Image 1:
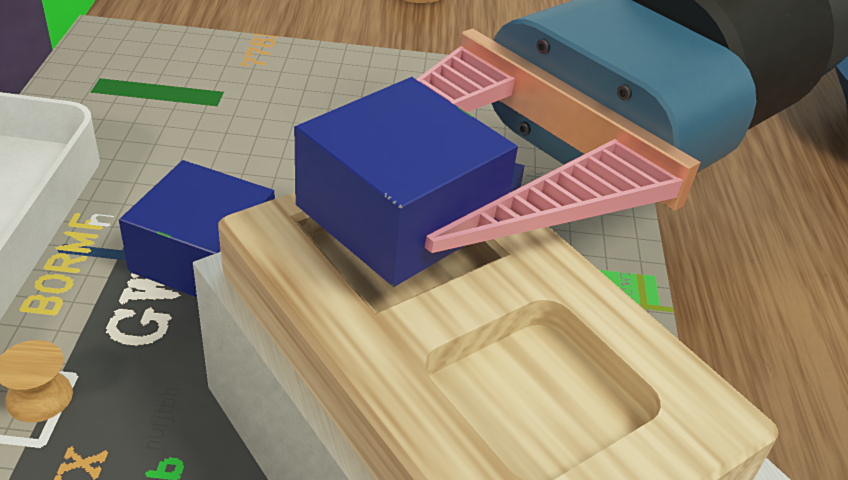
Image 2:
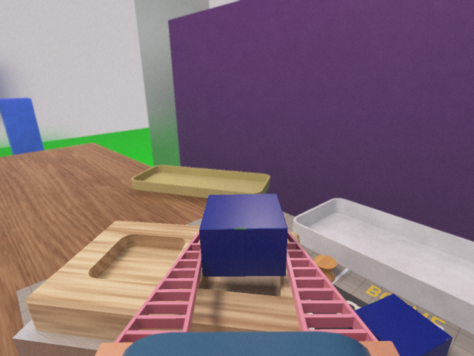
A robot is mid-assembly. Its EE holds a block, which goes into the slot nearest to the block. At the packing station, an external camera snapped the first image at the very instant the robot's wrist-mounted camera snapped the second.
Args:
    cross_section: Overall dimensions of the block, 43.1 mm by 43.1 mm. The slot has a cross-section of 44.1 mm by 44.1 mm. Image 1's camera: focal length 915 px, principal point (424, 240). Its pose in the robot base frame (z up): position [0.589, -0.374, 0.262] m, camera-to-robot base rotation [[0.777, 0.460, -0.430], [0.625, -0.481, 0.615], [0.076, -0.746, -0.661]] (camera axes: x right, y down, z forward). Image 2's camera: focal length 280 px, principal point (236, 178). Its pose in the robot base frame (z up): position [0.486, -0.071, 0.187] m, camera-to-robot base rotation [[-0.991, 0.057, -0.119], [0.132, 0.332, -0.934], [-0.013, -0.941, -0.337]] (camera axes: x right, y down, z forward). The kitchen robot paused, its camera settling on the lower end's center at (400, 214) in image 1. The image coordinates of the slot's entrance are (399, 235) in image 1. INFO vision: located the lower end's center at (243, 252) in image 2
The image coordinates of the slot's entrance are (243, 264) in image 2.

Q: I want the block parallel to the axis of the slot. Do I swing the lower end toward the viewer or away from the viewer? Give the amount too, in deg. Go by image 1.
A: Toward, 0.4°
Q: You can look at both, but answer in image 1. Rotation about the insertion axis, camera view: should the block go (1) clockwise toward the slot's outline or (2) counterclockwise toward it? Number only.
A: 1
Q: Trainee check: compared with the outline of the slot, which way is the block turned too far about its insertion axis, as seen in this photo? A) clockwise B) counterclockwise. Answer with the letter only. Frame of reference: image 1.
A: B
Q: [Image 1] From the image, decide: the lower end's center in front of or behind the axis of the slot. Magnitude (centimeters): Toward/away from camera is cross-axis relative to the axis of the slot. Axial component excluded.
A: 0.0 cm
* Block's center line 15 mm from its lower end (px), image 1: (403, 174)
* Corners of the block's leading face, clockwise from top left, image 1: (295, 205), (405, 152), (503, 223), (393, 288)
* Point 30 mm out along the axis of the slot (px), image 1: (405, 153)
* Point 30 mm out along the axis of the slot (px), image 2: (243, 219)
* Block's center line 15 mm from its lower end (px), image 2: (243, 230)
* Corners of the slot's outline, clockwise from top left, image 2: (215, 241), (281, 246), (280, 294), (197, 286)
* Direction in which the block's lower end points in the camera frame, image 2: [0.02, 0.94, 0.34]
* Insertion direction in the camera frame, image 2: [0.01, 0.94, 0.34]
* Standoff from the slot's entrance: 0.8 cm
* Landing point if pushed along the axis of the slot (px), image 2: (243, 263)
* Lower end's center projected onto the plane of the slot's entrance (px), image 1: (398, 235)
